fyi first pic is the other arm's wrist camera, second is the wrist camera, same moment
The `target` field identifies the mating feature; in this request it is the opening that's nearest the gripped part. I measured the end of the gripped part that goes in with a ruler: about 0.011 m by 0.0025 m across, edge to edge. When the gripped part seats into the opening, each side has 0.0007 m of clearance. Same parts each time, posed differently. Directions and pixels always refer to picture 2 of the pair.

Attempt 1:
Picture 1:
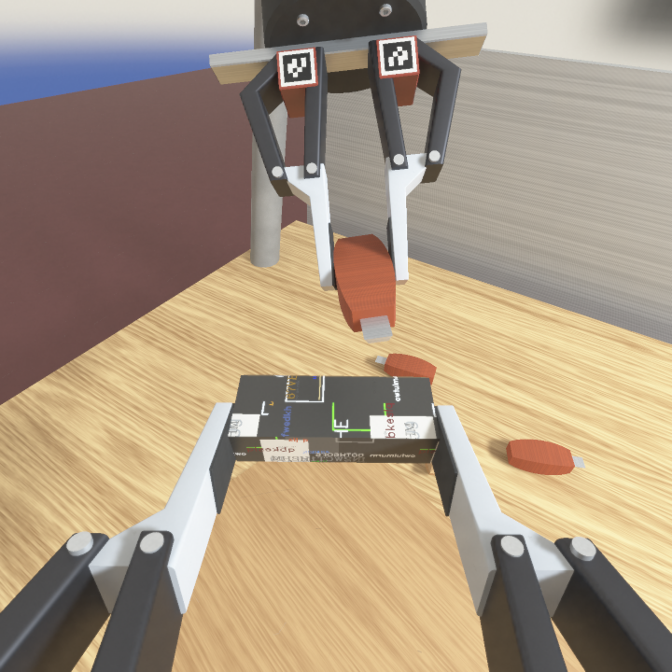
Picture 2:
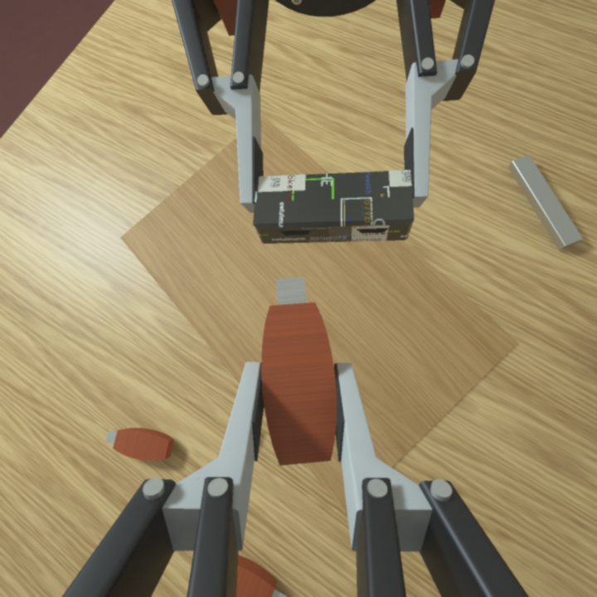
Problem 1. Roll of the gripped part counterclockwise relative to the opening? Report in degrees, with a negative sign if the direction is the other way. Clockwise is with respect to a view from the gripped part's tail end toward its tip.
-6.5
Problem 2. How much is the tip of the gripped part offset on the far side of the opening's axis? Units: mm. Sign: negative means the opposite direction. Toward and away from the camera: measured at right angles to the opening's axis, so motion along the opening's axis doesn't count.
0.2
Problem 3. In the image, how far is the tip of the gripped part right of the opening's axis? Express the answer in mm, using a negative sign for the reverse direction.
-1.6

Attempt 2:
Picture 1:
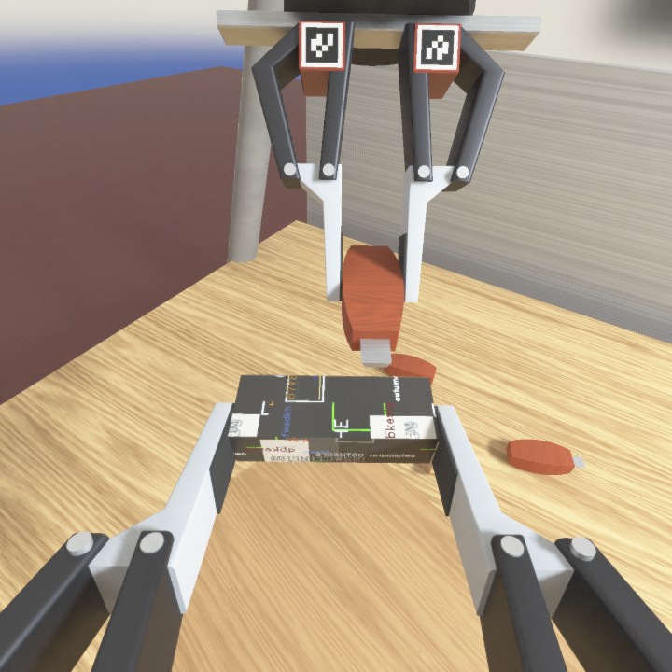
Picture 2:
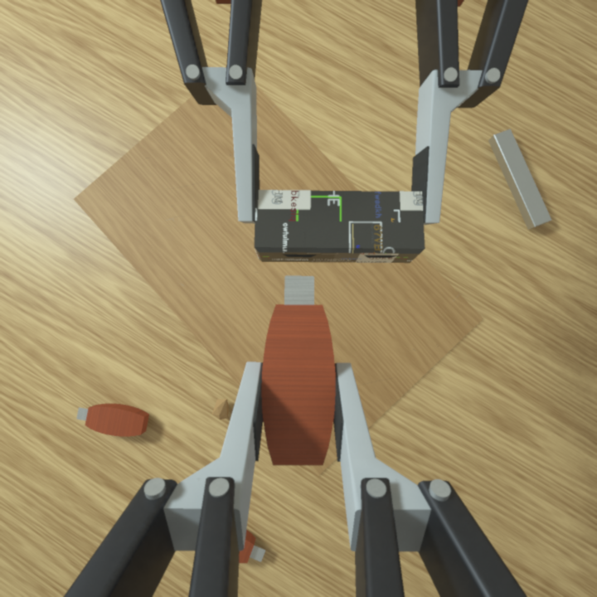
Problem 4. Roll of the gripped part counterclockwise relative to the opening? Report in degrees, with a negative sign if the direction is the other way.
0.0
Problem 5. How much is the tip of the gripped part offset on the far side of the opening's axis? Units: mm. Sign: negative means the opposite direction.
0.0
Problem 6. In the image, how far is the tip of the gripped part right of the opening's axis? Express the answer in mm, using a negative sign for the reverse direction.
0.0

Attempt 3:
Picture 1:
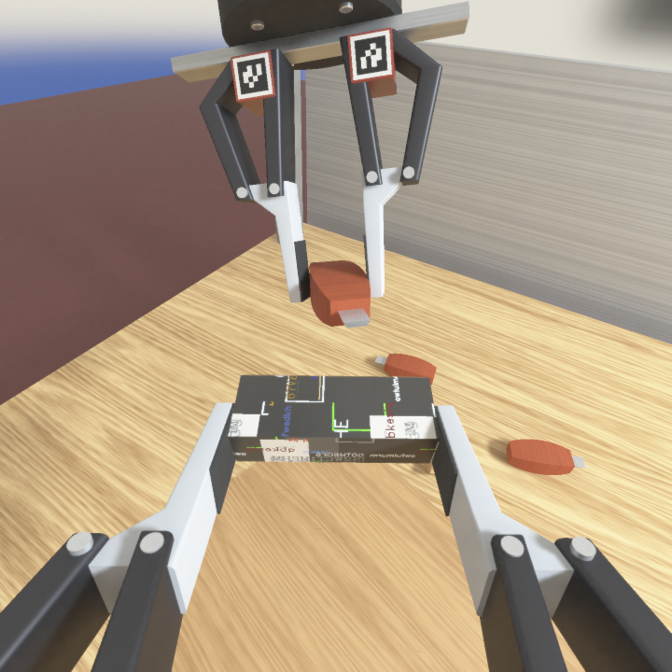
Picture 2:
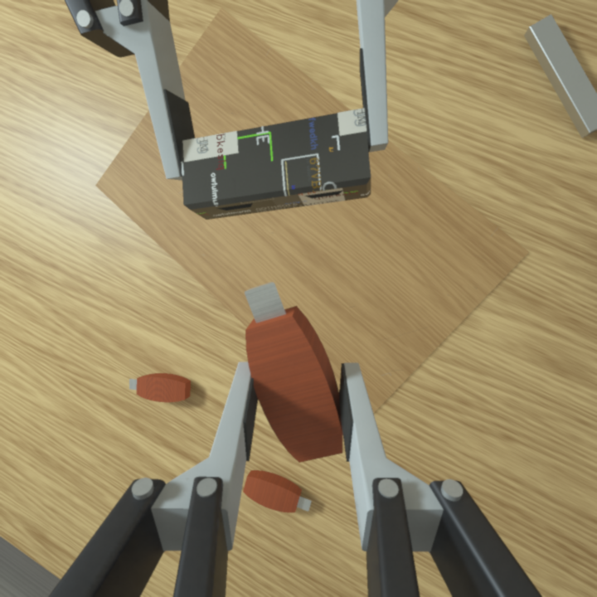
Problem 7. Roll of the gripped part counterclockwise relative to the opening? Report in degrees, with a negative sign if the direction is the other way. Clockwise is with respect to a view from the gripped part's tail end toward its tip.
0.3
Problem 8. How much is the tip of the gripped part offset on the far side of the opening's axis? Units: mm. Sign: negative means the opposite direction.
-2.4
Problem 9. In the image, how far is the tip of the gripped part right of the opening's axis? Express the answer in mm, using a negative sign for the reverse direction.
6.0

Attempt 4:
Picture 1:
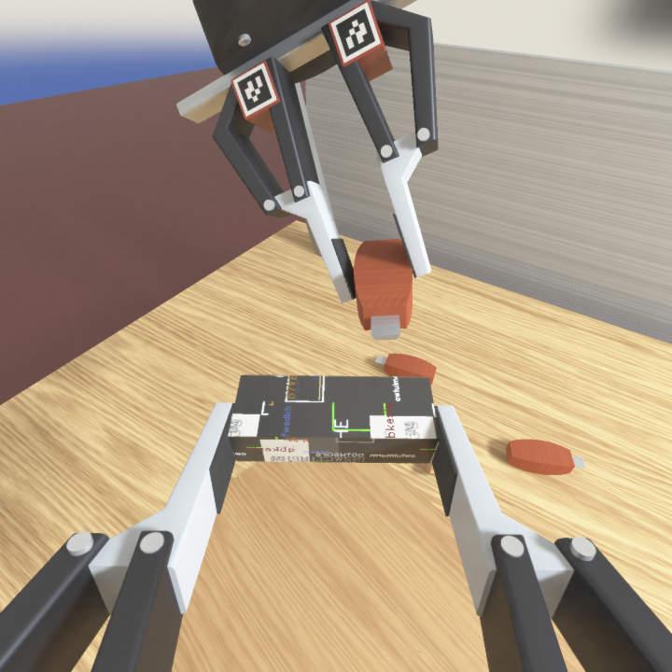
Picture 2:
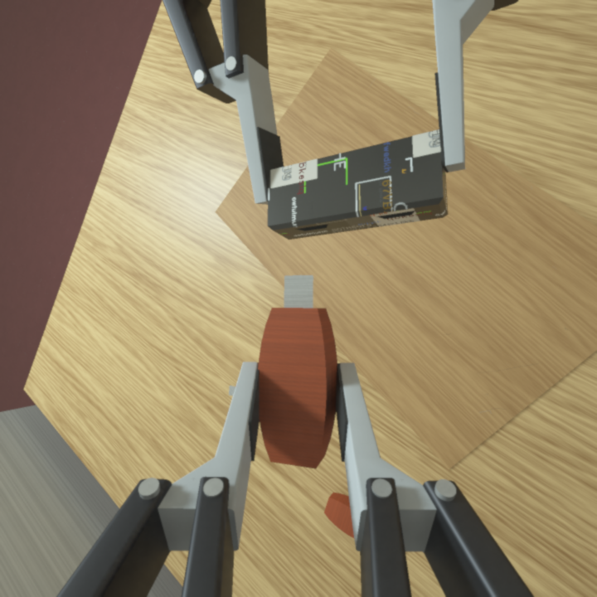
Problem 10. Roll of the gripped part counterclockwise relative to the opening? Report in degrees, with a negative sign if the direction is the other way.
-7.3
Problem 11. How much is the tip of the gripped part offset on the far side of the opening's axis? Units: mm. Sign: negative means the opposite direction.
-1.6
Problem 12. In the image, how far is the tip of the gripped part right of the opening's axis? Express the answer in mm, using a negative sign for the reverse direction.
-5.0
